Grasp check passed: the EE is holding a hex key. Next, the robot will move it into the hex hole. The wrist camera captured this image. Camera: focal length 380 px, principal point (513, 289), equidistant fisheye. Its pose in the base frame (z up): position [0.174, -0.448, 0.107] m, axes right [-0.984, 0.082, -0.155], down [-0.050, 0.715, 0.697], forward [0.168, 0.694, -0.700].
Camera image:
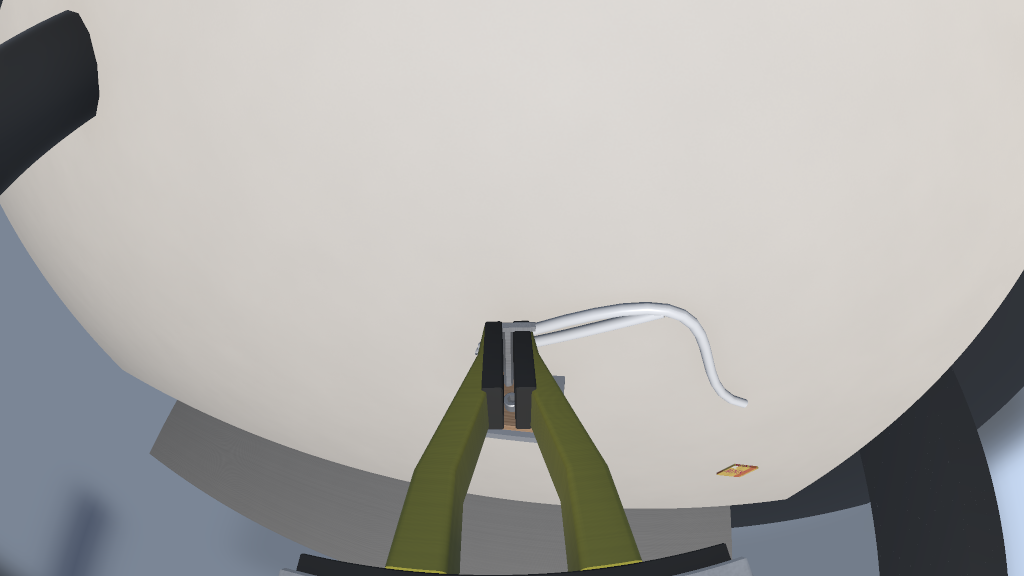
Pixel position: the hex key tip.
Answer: (508, 383)
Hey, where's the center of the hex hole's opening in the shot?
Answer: (511, 398)
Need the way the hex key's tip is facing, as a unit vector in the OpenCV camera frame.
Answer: [0.01, 0.86, 0.51]
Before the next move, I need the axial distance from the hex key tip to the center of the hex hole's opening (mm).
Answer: 13.7
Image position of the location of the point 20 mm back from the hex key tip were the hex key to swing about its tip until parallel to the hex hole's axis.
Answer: (504, 357)
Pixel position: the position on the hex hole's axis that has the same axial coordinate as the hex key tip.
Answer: (508, 383)
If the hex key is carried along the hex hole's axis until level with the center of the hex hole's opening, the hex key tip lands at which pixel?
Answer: (511, 398)
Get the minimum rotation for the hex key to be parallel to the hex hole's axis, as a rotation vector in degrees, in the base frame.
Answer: [-14, 0, 2]
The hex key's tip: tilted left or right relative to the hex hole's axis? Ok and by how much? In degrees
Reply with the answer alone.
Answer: 6.2° left
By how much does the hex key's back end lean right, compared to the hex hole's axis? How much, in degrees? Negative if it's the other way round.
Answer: 6.2
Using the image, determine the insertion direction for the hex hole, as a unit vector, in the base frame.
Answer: [0.00, 1.00, 0.00]
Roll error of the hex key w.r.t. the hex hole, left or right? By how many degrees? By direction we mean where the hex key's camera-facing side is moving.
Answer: Hard to tell from this view: somewhere between 13.0° left and 18.0° right. I'd look again from closer, or from another side.
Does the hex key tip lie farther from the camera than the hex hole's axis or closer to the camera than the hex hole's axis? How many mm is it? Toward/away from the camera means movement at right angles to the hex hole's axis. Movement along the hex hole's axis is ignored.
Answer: 0.1 mm farther
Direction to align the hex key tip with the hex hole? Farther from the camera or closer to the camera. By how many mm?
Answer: 0.1 mm closer
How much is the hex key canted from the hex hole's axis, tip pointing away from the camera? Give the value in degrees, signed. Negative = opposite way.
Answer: -12.9
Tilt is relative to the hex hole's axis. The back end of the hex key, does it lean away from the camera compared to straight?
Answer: Yes
